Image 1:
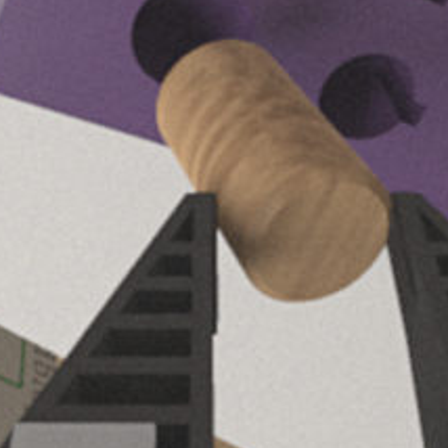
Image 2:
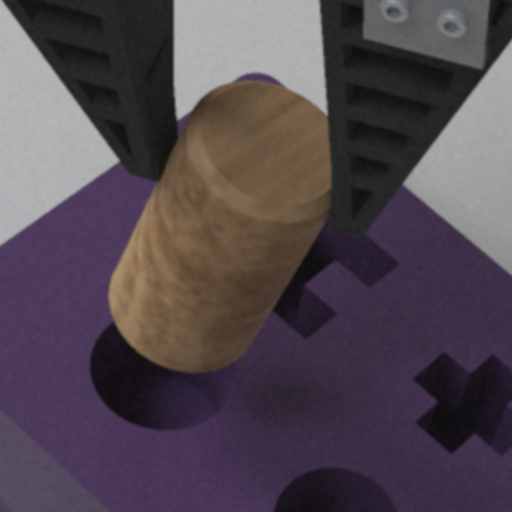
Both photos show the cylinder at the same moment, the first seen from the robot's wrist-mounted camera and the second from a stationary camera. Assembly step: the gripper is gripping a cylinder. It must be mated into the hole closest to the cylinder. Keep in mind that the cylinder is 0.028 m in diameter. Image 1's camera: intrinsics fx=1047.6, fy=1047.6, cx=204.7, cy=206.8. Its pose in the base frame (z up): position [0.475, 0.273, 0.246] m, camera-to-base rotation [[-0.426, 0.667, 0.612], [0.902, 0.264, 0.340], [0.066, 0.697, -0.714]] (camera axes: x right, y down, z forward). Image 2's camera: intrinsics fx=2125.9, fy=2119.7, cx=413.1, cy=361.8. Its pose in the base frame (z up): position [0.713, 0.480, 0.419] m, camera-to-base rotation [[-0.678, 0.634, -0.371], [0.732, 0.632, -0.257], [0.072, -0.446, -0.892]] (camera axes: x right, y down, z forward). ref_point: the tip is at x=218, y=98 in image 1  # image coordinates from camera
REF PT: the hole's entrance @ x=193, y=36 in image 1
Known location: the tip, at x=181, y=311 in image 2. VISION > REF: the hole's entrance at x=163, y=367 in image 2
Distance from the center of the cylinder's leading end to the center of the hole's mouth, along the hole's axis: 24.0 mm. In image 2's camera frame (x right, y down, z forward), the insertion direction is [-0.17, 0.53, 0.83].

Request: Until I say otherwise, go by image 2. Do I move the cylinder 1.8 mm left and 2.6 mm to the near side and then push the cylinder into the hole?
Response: Not yet. That move goes the wrong way. Tilt the cylinder's back end 11.4° left, pivoting on its tip. Shift the cylinder 1.8 mm left and 2.6 mm to the far side. Then slide it straight in.

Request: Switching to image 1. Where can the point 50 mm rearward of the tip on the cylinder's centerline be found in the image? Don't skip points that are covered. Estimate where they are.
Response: x=313, y=230

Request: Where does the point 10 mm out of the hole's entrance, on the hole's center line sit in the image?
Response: x=198, y=57

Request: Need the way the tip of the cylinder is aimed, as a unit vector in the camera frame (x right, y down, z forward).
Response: [-0.32, -0.53, 0.78]

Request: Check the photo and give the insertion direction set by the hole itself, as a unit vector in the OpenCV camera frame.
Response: [-0.13, -0.59, 0.80]

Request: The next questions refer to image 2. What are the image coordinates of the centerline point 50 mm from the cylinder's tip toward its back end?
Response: x=264, y=157

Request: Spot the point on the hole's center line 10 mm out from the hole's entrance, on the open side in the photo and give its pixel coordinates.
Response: x=167, y=339

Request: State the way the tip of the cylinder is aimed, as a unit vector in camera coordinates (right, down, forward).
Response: [-0.36, 0.49, 0.80]

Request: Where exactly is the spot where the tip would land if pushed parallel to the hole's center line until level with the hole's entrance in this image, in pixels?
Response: x=171, y=380

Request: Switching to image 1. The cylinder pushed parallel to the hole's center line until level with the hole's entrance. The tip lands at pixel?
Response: x=203, y=44
